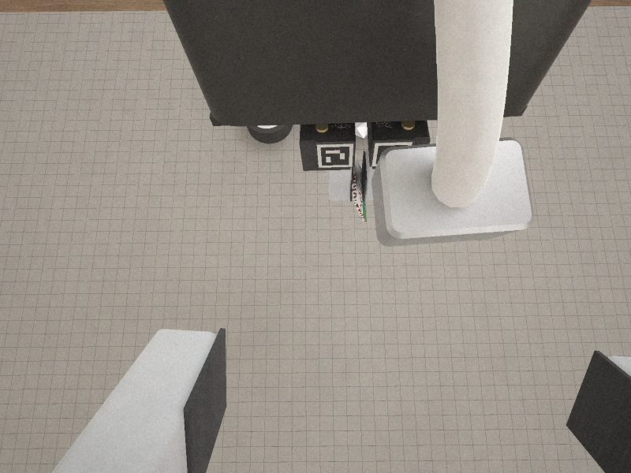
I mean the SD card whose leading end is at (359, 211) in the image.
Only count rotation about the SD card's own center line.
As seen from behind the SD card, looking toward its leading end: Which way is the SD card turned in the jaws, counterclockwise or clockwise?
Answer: clockwise
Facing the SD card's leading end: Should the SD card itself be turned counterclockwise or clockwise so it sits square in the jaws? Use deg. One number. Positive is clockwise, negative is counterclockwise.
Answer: +16
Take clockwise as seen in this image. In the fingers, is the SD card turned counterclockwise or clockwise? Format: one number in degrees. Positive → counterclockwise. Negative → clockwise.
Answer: +16
